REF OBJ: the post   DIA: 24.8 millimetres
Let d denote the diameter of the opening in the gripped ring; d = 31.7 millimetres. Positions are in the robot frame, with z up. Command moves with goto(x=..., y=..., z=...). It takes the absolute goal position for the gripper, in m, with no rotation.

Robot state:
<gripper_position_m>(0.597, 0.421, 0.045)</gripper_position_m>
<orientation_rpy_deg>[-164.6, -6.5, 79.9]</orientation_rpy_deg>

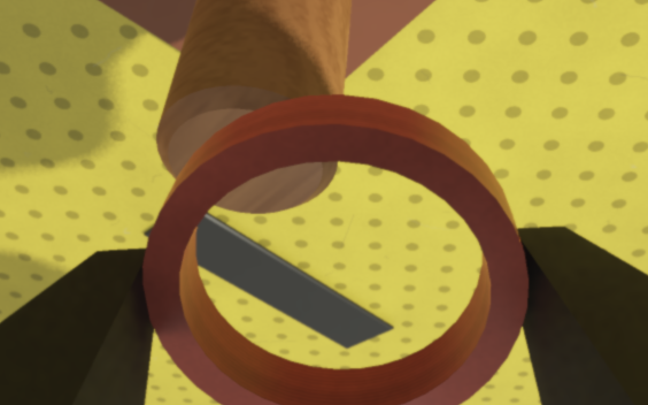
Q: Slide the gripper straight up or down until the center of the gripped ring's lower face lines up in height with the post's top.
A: goto(x=0.597, y=0.421, z=0.025)

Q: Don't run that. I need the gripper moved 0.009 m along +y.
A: goto(x=0.597, y=0.430, z=0.045)
